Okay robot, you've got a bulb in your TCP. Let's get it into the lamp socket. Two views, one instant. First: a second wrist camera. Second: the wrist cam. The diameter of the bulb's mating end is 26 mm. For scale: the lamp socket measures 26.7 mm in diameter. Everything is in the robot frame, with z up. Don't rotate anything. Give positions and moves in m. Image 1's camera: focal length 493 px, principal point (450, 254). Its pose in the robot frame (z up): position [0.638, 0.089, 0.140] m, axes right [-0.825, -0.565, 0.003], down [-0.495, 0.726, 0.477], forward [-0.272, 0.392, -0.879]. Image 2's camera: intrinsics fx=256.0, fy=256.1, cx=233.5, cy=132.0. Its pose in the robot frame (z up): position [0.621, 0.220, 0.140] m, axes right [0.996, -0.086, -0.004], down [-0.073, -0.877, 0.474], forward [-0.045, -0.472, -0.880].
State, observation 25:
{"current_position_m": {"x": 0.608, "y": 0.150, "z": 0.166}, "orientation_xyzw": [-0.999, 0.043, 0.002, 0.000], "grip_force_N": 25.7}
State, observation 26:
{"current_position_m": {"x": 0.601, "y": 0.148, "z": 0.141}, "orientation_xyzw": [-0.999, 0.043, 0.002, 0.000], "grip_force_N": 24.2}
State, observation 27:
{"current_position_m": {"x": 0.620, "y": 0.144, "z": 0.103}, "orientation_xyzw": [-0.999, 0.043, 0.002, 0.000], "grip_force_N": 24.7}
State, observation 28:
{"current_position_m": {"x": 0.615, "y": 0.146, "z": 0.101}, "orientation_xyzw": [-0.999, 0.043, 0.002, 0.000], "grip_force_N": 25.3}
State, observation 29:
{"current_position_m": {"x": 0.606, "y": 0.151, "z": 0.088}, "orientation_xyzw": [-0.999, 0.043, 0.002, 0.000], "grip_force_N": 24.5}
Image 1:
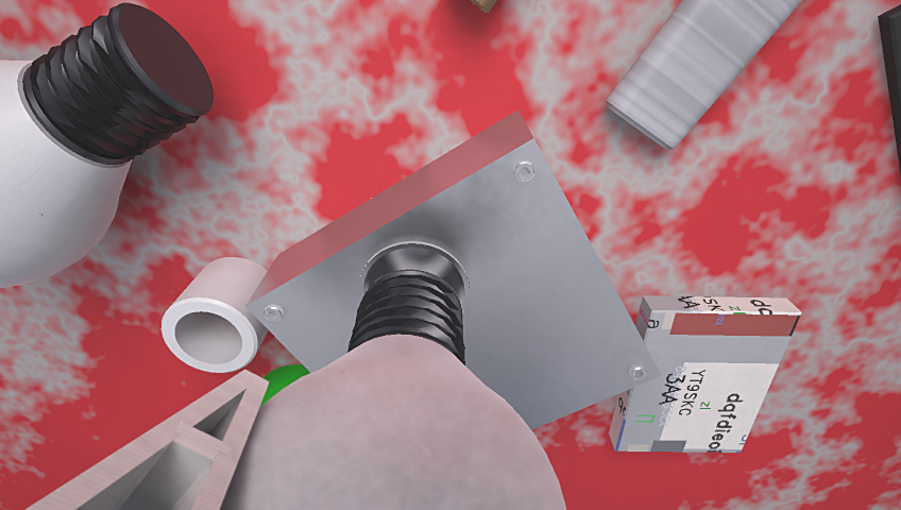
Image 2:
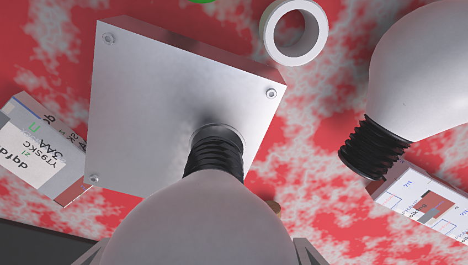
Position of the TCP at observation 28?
{"x": 0.615, "y": 0.146, "z": 0.101}
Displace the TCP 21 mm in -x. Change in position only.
{"x": -0.021, "y": 0.000, "z": 0.000}
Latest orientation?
[-0.999, 0.043, 0.002, 0.000]
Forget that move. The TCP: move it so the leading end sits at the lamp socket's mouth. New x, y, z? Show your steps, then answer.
Now at {"x": 0.606, "y": 0.151, "z": 0.088}
Move by {"x": 0.000, "y": 0.000, "z": -0.008}
x: 0.606 + 0.000 = 0.606
y: 0.151 + 0.000 = 0.151
z: 0.088 - 0.008 = 0.080
So: {"x": 0.606, "y": 0.151, "z": 0.080}
